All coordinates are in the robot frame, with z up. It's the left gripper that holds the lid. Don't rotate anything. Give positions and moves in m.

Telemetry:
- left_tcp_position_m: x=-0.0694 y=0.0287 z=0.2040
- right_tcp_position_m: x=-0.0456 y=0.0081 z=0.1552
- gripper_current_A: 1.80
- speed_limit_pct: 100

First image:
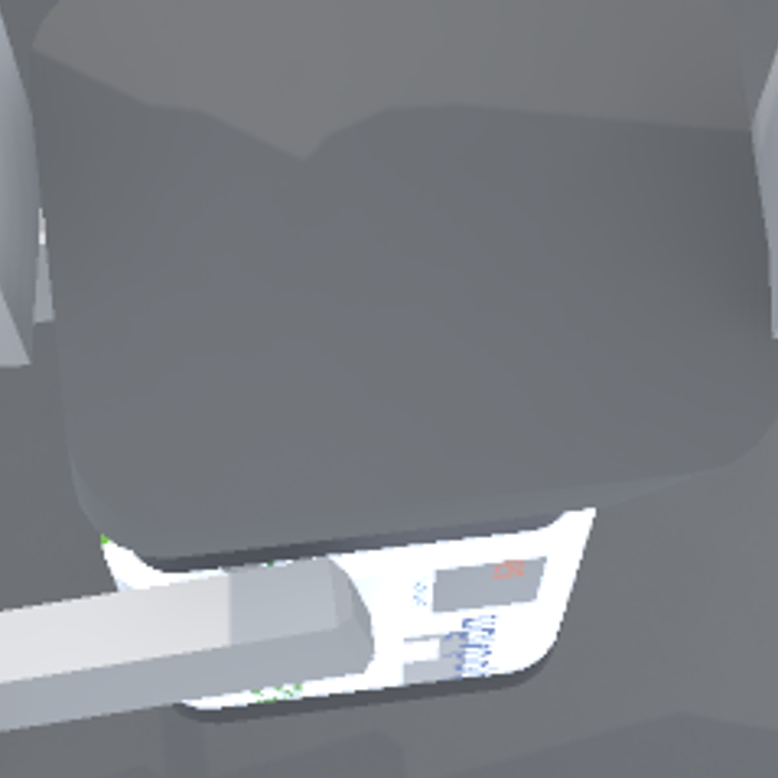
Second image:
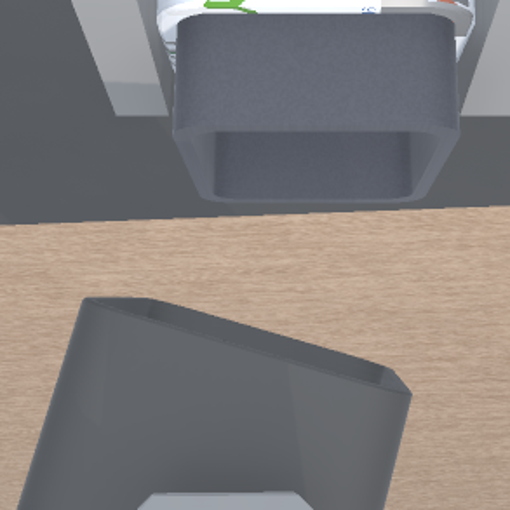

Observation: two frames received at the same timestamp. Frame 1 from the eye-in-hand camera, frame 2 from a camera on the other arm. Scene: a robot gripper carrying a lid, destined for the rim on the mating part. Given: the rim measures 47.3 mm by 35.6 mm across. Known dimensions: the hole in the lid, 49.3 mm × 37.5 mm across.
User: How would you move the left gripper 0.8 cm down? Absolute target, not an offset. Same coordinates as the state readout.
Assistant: x=-0.0694 y=0.0287 z=0.1960
